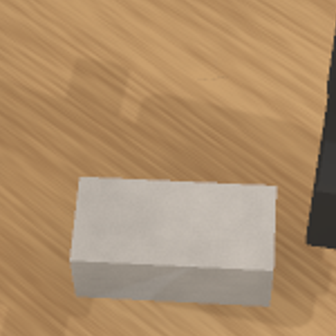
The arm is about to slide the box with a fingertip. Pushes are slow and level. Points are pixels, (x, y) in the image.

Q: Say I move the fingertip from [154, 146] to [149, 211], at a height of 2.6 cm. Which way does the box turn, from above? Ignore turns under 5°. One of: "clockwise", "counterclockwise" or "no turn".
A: counterclockwise
